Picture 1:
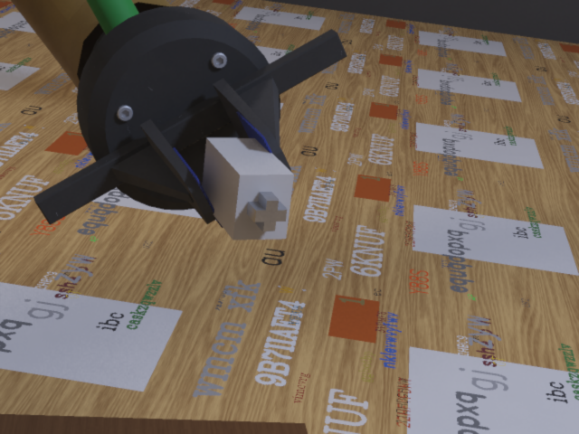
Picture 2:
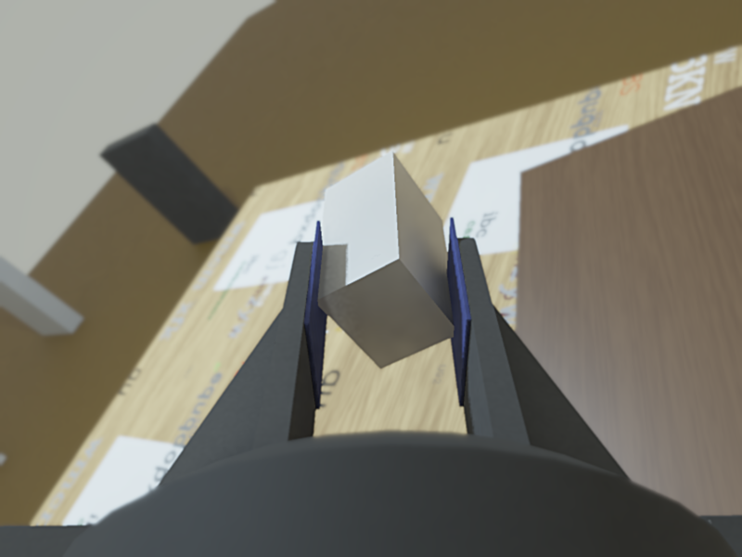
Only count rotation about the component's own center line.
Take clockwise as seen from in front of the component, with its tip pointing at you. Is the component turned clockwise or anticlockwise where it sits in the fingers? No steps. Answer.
Clockwise
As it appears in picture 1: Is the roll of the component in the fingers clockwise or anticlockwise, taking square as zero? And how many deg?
Clockwise, 32°
